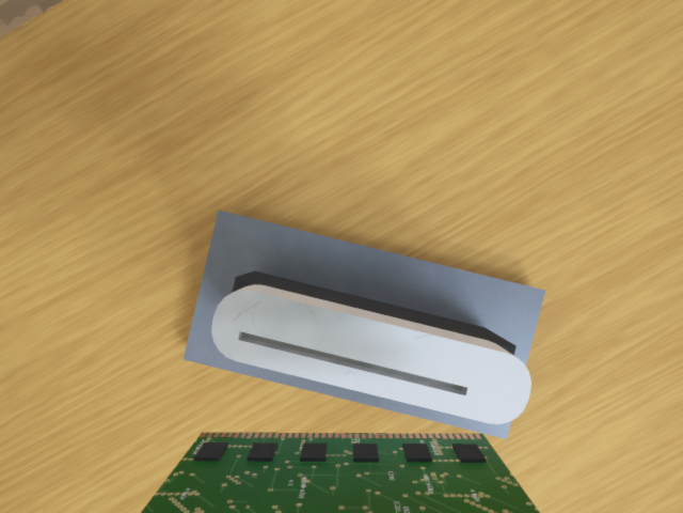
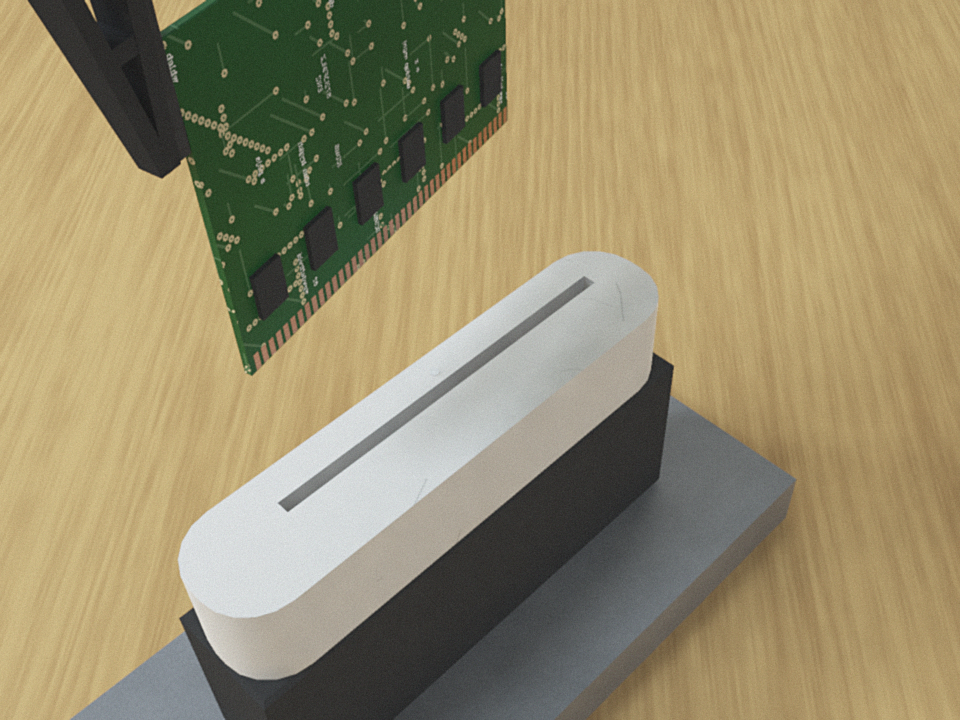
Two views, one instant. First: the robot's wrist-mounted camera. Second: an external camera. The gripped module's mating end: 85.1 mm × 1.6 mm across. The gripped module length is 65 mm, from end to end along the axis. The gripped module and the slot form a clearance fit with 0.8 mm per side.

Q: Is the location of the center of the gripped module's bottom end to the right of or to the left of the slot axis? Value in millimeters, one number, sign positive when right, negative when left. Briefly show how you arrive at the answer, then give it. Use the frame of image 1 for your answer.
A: Leading end at x=341, y=435, slot at x=353, y=363
Gap along the axis ≈ 31.7 mm
Pushed straight in, it lands at x=342, y=400
Its miss has a component of 11.9 px left
Scale that way ≈ 2.71 px/mm
Offset = 11.9 / 2.71 = 4.4 mm
=> -4.4
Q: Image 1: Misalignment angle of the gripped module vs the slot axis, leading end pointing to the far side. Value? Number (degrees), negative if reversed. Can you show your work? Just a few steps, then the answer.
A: Leading end at x=341, y=435
30 mm back along its center line: x=340, y=485
If it were straight, that would be at x=341, y=485
The difference has a component of 0.0 px to the far side
At about 4.1 px/mm, that's 0.0 / 4.1 = 0.0 mm
Its tail end leans asin(0.0 / 30) = 0° that way
=> 0
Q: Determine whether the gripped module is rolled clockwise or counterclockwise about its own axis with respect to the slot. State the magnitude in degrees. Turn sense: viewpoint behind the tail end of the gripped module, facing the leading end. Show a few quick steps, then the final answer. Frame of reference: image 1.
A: Across its leading end, its midline runs from x=208, y=434 to x=475, y=435
Matched to the slot, that would run from x=212, y=403 to x=471, y=467
So it's rolled about 14° counterclockwise
=> Counterclockwise, 14°
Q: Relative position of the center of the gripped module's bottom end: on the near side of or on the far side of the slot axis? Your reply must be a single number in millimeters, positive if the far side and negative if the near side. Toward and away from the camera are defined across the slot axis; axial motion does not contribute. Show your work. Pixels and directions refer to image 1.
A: Image 1: leading end at x=341, y=435, slot at x=353, y=363
Image 2: leading end at x=390, y=233, slot at x=449, y=383
Let g be the gap along the axis, d the offset away from image 1's camera, and s the offset to the right in image 1
s ≈ -4.4 mm
In image 1 it looks 20.9 mm out along the axis: 0.25 g + 0.97 d + 0.05 s = 20.9
In image 2 it looks 29.7 mm out along the axis: 0.67 g + 0.42 d - 0.61 s = 29.7
Solving: g = 31.8 mm, d = 13.6 mm
=> 13.6
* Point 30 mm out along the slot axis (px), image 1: x=354, y=388
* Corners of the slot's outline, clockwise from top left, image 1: x=241, y=331, x=466, y=387, x=464, y=395, x=239, y=340
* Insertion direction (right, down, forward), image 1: [0.01, -0.03, 1.00]
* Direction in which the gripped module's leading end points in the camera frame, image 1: [0.01, -0.03, 1.00]
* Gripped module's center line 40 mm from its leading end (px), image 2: x=368, y=49
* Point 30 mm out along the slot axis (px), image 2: x=440, y=277
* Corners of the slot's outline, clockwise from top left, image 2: x=279, y=501, x=582, y=277, x=593, y=283, x=289, y=510
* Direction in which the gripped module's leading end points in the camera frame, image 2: [0.03, 0.68, 0.73]
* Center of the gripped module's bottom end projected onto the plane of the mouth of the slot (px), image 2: x=404, y=347
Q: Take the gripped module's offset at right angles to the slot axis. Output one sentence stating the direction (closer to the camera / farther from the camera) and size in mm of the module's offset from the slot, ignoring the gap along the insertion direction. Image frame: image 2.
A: The module is 11.7 mm farther from the camera.
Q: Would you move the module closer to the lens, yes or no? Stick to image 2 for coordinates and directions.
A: Yes
